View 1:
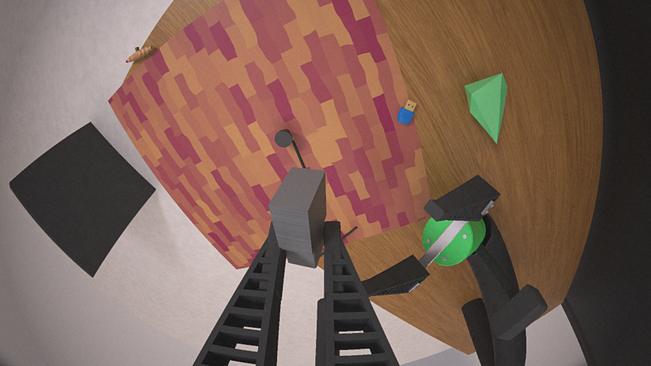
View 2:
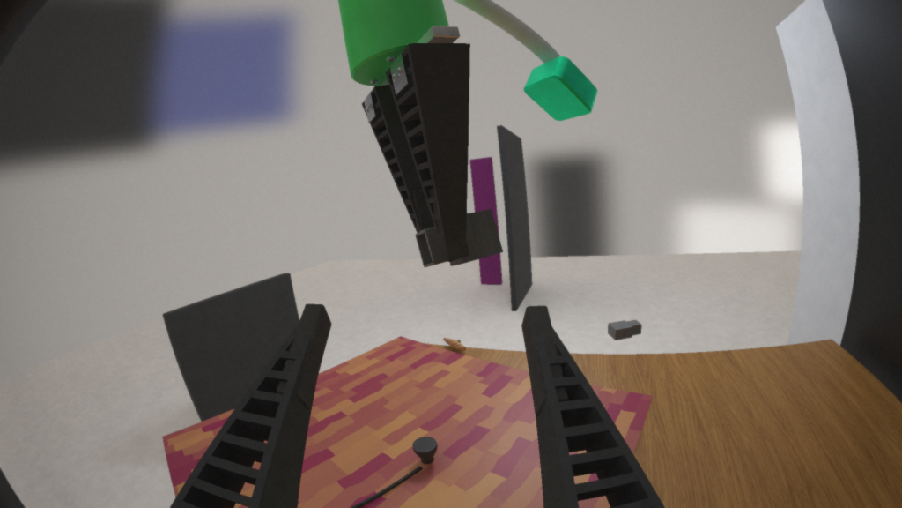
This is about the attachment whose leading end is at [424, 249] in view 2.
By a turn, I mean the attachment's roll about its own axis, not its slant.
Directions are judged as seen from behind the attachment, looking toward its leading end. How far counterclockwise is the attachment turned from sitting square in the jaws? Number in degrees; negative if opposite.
-14
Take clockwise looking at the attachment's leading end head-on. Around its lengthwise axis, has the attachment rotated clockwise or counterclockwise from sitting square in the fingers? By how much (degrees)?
Counterclockwise, 14 degrees
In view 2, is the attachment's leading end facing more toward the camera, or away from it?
Toward
